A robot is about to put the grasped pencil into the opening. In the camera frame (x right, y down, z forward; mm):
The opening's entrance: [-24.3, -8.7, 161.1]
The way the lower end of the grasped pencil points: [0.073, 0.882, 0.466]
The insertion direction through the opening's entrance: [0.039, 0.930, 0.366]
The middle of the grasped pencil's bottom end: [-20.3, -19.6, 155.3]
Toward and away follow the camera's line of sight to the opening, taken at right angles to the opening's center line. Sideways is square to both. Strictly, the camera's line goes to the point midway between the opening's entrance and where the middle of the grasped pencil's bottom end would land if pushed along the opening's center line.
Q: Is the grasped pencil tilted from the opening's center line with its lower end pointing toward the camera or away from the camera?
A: Away
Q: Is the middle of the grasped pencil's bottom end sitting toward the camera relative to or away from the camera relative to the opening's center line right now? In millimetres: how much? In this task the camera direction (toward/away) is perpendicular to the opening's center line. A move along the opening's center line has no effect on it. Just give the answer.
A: Toward, 2.1 mm
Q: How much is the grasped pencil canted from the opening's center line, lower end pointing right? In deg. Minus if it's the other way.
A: 3
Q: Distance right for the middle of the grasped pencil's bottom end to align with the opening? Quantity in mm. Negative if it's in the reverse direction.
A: -4.2
